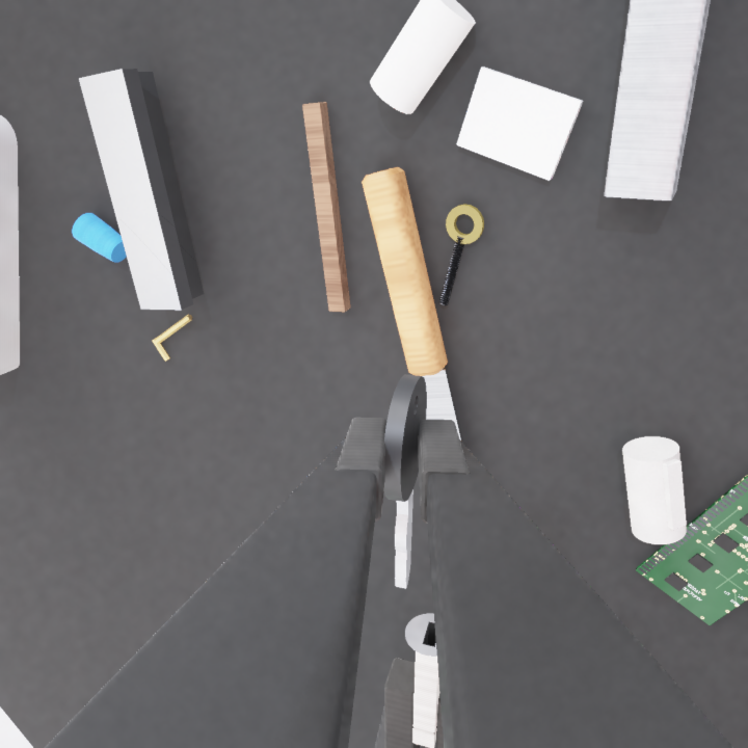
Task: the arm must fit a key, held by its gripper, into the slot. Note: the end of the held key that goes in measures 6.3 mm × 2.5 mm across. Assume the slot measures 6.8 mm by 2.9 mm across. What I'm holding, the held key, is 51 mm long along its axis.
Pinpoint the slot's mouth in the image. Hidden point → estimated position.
(431, 634)
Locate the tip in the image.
(401, 584)
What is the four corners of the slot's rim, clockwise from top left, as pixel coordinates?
(428, 621), (441, 624), (435, 647), (422, 644)
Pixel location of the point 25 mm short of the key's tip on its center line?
(404, 493)
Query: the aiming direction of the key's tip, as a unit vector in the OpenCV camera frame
[-0.01, 0.92, 0.40]
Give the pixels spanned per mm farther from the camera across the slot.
3.5
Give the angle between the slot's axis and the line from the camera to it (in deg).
42
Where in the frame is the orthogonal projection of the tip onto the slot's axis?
(433, 602)
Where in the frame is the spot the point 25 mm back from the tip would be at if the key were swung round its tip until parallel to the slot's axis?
(403, 496)
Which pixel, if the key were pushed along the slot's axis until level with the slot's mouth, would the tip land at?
(401, 615)
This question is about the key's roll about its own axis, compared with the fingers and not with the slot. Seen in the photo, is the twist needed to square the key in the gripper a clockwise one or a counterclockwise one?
It's a counterclockwise twist.
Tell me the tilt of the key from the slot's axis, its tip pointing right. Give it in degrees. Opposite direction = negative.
0
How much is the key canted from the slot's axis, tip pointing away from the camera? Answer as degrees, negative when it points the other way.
-3
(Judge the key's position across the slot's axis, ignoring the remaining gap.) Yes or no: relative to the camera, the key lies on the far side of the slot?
Yes
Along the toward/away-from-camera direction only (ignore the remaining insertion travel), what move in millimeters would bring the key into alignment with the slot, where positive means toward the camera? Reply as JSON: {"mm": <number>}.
{"mm": 5}
